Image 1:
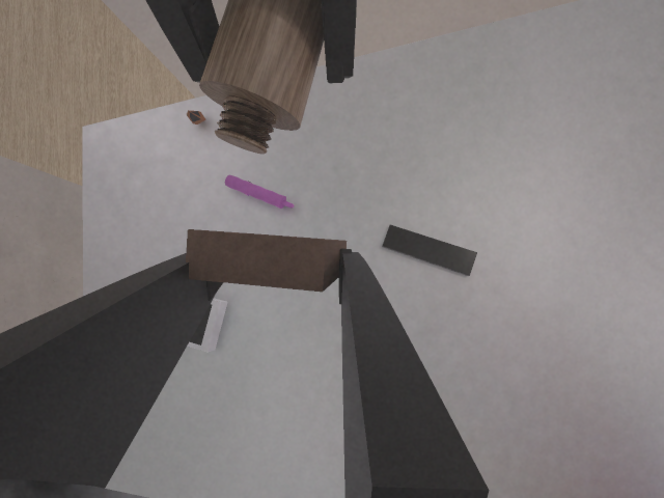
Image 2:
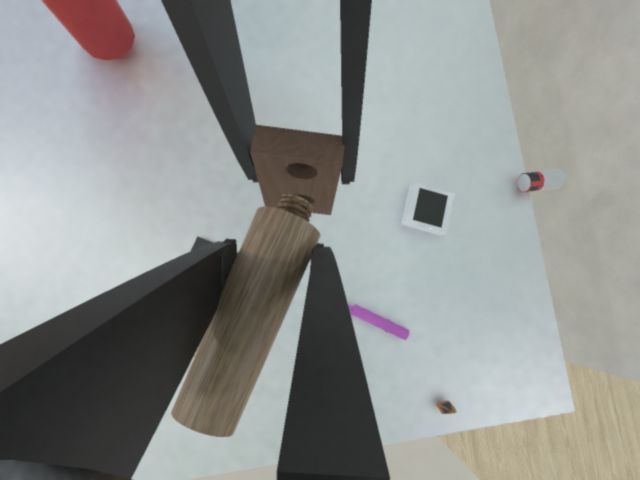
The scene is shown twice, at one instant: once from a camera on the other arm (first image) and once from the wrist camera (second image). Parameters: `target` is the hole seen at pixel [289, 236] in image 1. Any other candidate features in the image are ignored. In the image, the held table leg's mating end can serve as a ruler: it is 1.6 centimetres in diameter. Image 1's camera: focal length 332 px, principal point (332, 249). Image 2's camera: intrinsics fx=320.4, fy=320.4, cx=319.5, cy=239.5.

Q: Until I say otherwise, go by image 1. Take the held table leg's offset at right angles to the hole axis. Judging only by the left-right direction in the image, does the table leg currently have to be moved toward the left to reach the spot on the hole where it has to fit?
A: No
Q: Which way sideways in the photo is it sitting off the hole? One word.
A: left
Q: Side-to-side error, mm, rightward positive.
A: -19.1 mm
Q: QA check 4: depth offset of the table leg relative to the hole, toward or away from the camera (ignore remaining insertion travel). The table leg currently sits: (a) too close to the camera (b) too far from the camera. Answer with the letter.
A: a
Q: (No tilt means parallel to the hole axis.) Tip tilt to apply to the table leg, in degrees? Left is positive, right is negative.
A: -13°
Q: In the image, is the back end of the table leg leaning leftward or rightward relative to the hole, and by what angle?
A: Rightward, 13°
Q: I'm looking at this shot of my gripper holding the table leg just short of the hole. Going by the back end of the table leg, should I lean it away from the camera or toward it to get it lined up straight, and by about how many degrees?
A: Away from the camera, 4°
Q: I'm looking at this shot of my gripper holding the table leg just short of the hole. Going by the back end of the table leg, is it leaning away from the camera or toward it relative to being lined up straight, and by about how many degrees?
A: Toward the camera, 4°
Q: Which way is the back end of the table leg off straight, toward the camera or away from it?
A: Toward the camera, by 4°.
